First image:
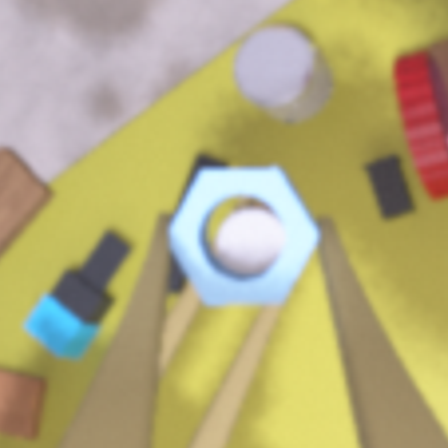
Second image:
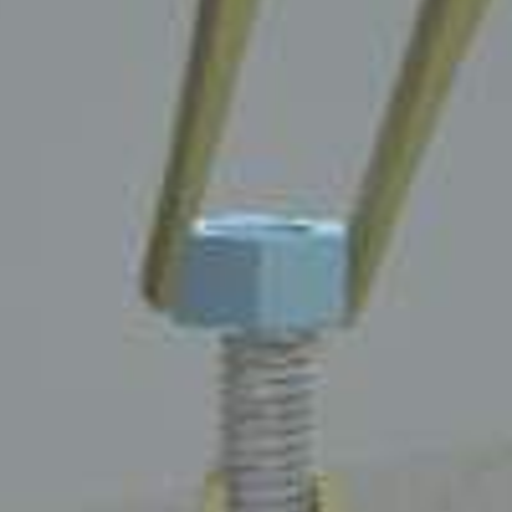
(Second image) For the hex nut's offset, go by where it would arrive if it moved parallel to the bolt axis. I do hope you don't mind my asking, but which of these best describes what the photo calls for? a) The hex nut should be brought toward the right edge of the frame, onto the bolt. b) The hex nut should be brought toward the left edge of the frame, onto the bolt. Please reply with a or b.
a

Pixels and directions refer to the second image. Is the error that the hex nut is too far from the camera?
Yes
